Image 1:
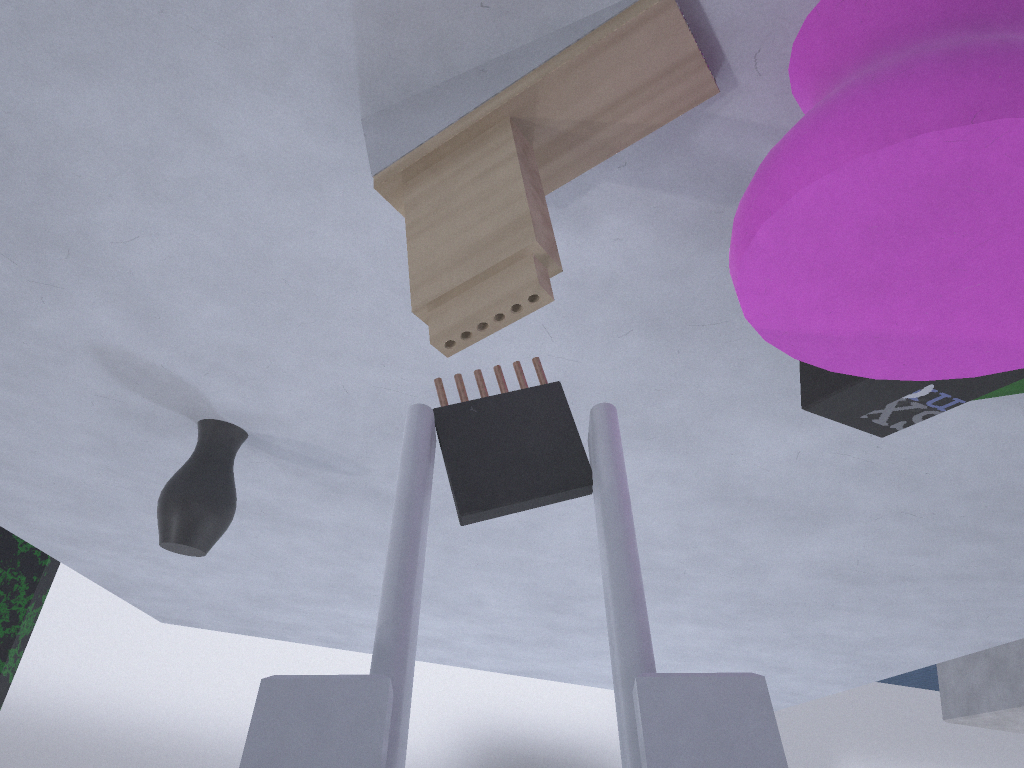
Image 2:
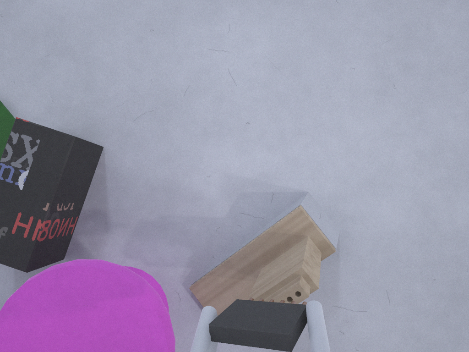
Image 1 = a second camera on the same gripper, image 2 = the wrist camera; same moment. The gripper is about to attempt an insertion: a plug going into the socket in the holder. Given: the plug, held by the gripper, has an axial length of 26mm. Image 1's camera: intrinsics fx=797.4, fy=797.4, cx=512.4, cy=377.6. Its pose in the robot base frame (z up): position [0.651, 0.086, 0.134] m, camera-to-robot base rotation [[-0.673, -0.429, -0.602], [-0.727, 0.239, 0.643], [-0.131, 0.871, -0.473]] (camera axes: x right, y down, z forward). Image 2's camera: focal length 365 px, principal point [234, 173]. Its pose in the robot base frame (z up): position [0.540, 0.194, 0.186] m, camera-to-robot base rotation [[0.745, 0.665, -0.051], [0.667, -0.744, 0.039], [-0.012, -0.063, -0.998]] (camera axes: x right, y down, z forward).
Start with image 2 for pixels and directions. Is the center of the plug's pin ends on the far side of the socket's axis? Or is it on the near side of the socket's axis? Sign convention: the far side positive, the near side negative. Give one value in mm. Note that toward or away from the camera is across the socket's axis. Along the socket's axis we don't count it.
-5

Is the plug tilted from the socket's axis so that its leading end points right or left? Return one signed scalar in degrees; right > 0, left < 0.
9.7

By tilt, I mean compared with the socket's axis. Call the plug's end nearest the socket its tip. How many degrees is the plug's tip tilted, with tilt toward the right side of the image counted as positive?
9.7°

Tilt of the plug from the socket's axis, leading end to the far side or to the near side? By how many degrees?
3.2° to the far side

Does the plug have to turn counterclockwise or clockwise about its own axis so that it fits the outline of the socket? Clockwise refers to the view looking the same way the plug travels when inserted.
Counterclockwise

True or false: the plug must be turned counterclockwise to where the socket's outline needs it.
True
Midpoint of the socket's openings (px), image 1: [491, 322]
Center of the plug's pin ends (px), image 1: [487, 369]
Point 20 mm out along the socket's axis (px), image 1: [505, 415]
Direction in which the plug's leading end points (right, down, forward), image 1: [-0.26, -0.82, 0.50]
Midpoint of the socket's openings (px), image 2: [277, 307]
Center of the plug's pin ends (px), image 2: [277, 301]
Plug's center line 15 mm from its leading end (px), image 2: [262, 320]
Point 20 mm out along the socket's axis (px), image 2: [267, 342]
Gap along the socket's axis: 6 mm
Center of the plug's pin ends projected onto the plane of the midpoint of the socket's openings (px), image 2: [280, 293]
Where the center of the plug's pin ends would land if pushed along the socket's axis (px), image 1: [483, 343]

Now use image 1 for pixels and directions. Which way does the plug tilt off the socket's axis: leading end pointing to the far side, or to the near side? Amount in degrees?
7.1° to the near side

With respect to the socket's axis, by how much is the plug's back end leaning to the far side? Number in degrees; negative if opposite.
7.1

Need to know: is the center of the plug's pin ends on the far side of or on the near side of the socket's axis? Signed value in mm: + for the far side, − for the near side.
5

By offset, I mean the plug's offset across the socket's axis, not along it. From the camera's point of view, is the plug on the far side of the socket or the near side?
The far side
